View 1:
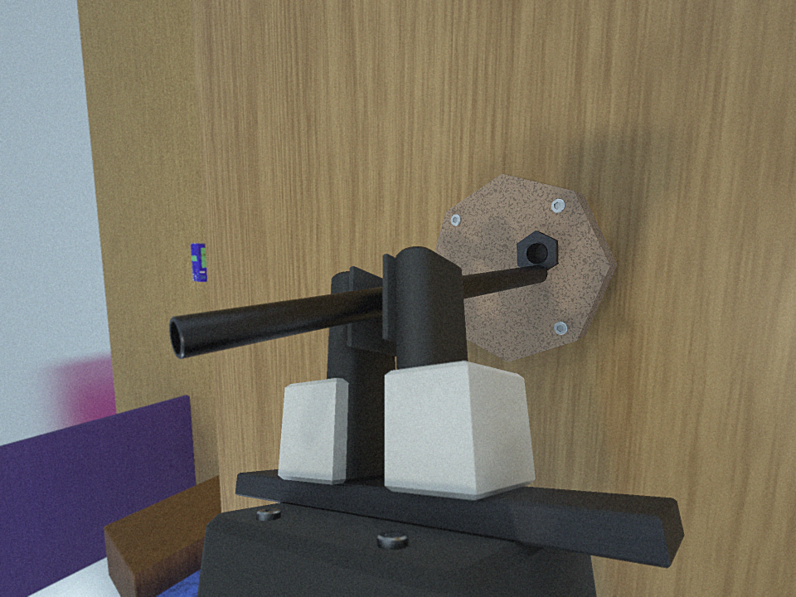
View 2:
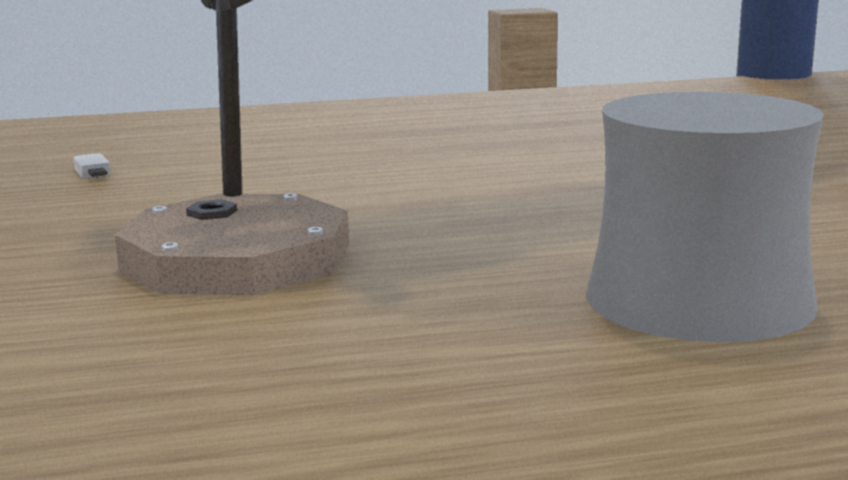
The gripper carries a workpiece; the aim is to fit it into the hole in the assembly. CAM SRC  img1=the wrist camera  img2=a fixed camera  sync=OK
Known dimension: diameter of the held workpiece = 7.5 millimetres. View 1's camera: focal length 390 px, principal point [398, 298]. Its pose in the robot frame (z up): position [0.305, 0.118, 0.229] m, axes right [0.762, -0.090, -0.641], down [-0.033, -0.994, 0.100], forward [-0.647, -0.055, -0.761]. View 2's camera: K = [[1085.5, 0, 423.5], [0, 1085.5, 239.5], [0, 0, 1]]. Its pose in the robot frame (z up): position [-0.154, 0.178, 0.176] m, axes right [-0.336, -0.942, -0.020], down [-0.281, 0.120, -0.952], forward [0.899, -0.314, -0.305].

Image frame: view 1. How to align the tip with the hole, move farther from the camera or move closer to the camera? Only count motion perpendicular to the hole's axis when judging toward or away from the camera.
Farther
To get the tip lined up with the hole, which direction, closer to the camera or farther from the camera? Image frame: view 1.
Farther
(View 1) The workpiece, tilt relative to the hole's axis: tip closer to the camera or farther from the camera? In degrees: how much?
Closer, 6°
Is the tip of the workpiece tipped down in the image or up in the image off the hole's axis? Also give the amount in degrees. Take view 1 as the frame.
Up, 1°
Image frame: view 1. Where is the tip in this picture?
[538, 273]
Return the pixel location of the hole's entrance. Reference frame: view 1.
[535, 253]
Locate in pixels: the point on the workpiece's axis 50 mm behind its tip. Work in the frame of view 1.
[466, 286]
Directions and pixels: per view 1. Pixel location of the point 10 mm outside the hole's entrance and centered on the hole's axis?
[526, 253]
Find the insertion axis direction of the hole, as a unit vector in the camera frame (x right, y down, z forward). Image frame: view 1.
[0.64, -0.10, 0.76]
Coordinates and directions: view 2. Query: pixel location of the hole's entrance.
[211, 205]
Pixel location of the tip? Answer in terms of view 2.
[232, 193]
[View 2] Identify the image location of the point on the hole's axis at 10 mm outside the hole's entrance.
[209, 180]
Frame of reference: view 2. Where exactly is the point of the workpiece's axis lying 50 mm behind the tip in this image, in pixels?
[228, 63]
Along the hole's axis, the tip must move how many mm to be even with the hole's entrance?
3.4 mm
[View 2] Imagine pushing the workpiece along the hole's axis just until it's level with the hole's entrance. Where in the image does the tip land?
[233, 202]
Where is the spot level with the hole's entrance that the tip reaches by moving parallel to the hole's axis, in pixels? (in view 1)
[541, 273]
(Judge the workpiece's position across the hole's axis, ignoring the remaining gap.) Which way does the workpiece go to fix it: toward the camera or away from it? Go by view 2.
Toward the camera, 3.1 mm.
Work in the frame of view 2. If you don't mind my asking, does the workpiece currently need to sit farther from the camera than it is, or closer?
closer
